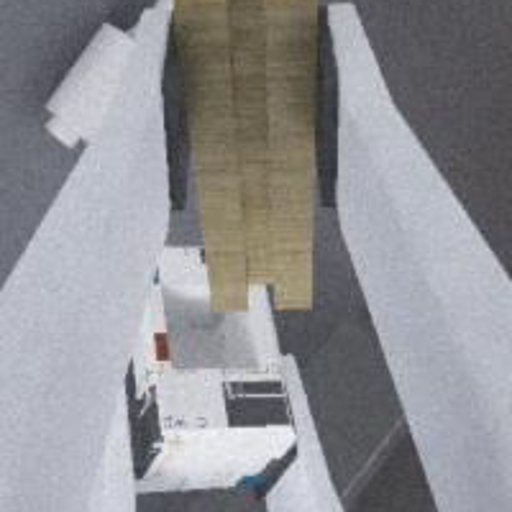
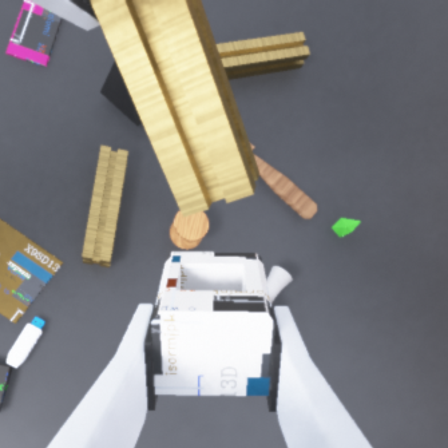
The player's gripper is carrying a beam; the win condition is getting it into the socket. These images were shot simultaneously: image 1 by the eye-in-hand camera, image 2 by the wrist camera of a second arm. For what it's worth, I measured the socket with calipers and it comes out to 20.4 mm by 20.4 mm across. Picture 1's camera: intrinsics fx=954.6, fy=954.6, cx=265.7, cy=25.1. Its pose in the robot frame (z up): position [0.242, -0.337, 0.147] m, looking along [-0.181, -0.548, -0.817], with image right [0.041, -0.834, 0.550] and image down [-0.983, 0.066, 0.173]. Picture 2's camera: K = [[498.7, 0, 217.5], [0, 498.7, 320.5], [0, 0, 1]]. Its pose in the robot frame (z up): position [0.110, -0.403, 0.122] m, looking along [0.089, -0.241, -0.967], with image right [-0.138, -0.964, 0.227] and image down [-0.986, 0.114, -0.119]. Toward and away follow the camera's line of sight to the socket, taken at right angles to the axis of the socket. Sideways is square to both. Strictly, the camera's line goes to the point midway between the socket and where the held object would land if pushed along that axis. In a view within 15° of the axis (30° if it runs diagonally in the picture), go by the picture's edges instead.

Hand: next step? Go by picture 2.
Tilt the beam's back end 22.2 degrees right, pivoting on its leading end. Roll it 9.3 degrees counterclockwise, as seen from its back end. Shift the beam 3.0 mm left. Then slide it straight in.
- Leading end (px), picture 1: (260,265)
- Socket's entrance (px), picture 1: (209,325)
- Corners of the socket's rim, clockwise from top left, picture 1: (160,284), (243,286), (259,368), (171,369)
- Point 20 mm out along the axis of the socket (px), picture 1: (238,277)
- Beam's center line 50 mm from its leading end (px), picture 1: (252,113)
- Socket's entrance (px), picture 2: (211,276)
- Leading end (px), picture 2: (223,194)
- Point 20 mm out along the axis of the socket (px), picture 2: (212,211)
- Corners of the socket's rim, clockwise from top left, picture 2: (180,263), (243,264), (246,291), (175,290)
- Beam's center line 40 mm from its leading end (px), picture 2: (164,41)
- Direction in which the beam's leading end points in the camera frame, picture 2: [0.36, 0.82, 0.45]
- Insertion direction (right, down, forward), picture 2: [-0.02, 0.88, 0.48]
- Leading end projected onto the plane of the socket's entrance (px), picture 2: (221,276)
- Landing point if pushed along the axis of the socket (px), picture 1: (221,327)
